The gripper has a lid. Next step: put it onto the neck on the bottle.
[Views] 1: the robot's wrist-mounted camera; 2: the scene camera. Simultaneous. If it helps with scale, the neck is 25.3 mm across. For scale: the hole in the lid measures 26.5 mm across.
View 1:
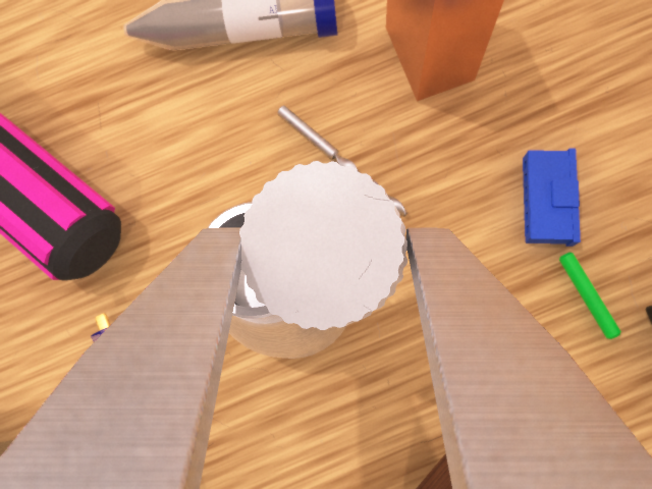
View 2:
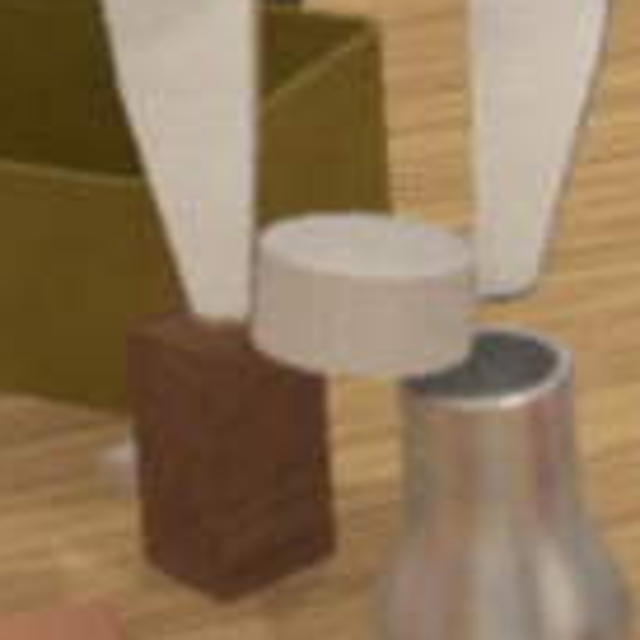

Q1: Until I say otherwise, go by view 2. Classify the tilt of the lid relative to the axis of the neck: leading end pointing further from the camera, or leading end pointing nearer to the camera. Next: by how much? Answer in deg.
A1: 7 degrees nearer
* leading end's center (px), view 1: [332, 249]
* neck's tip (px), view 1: [253, 258]
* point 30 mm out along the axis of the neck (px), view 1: [218, 225]
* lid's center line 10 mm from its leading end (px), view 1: [323, 246]
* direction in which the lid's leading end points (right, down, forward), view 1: [0.18, 0.07, 0.98]
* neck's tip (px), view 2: [486, 363]
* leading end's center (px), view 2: [362, 342]
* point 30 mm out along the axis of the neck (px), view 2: [476, 165]
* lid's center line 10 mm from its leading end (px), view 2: [367, 273]
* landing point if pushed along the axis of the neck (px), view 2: [363, 369]
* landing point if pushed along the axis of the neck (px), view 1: [334, 253]

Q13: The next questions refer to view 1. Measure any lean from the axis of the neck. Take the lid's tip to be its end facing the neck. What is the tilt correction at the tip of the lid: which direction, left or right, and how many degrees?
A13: Left, 7°
